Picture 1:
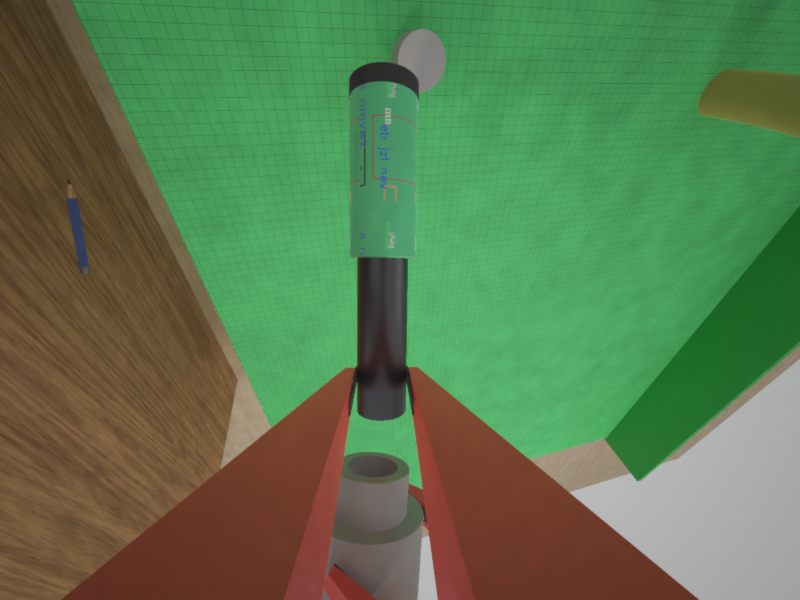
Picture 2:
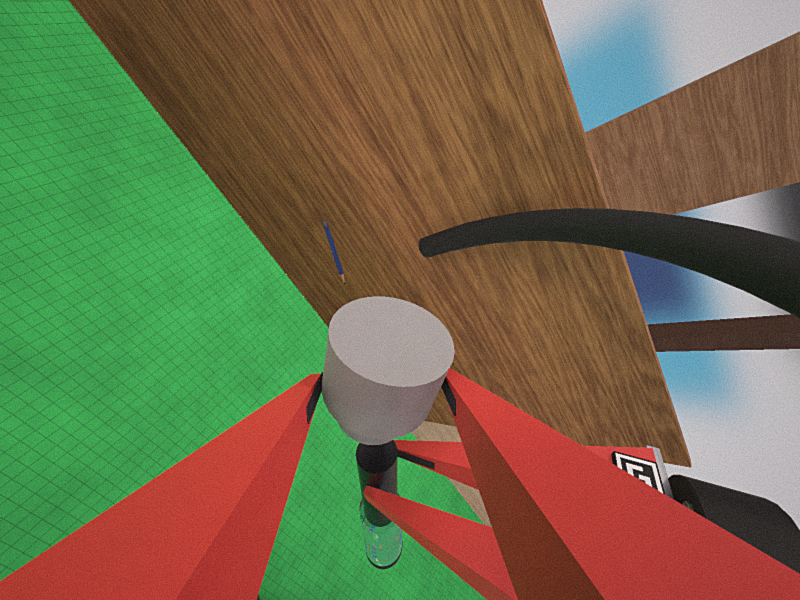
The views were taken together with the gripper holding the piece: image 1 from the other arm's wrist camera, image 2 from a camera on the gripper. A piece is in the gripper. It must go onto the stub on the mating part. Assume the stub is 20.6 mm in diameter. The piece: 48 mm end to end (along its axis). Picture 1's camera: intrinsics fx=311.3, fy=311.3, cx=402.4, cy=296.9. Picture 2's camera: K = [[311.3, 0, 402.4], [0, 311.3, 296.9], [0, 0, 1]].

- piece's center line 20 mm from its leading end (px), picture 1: [368, 514]
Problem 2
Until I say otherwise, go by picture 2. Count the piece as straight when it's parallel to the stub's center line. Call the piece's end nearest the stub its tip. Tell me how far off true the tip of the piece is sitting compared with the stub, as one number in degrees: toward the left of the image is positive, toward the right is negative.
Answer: 12°
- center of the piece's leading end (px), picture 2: [371, 410]
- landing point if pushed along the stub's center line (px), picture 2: [374, 443]
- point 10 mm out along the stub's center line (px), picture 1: [381, 431]
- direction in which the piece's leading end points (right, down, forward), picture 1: [0.08, -0.99, 0.12]
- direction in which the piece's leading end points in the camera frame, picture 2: [-0.22, 0.80, 0.56]
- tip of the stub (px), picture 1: [381, 409]
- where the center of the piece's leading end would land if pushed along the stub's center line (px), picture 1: [373, 406]
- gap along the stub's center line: 27.1 mm
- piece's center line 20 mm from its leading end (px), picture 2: [379, 382]
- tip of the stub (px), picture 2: [376, 452]
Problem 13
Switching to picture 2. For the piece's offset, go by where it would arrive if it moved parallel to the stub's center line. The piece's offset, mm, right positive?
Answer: -0.8 mm
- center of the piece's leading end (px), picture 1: [372, 465]
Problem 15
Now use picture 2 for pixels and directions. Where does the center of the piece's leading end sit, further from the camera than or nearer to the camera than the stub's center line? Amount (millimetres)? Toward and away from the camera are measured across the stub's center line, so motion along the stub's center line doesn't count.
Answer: 4.6 mm further
